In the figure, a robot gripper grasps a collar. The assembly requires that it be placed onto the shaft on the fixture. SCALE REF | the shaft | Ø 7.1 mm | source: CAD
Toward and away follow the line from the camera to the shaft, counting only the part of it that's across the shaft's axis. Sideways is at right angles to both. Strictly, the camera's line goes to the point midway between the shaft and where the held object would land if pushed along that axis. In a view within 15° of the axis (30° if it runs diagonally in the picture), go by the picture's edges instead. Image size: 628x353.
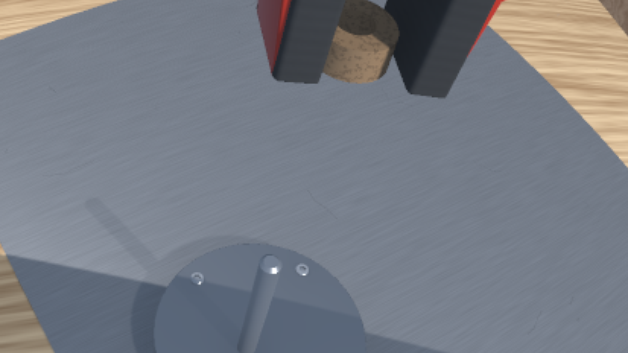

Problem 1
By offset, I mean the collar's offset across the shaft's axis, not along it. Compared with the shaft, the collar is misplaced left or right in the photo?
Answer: Right
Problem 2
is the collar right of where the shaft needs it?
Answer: yes
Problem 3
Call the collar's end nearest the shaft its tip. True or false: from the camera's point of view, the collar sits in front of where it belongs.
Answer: True
